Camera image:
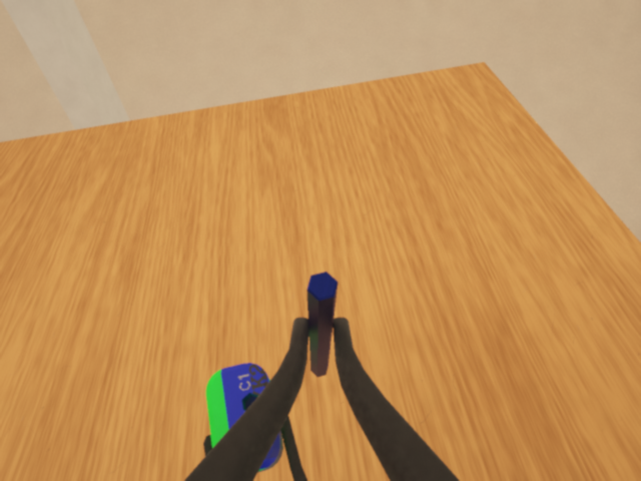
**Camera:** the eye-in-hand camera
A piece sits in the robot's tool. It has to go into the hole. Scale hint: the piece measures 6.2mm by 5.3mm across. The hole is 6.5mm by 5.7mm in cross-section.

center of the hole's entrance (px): [251, 402]
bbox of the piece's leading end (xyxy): [311, 360, 328, 377]
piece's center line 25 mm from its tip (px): [320, 350]
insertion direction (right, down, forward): [0.00, 0.45, 0.89]
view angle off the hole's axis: 11°

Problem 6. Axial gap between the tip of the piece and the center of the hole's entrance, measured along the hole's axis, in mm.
Can't tell exactly from nearly end-on: roughly 0 to 7 mm. A side view would help.
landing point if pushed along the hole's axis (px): [319, 368]

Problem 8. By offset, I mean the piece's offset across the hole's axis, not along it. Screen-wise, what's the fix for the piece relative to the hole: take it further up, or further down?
Take it further down on the screen.

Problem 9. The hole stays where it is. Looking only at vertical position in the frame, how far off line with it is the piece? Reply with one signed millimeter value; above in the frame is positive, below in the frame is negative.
+10.9 mm

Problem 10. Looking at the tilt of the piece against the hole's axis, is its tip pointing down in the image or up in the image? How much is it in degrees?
0°
